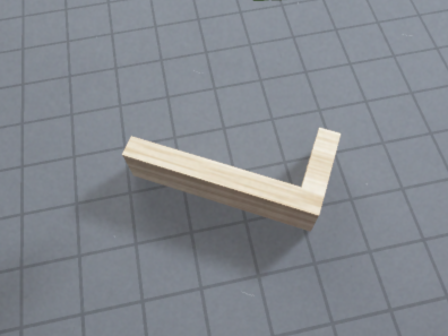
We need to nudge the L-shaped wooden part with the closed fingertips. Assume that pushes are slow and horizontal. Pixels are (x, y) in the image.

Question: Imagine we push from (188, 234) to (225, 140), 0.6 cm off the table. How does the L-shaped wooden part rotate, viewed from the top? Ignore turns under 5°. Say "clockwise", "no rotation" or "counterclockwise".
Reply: clockwise
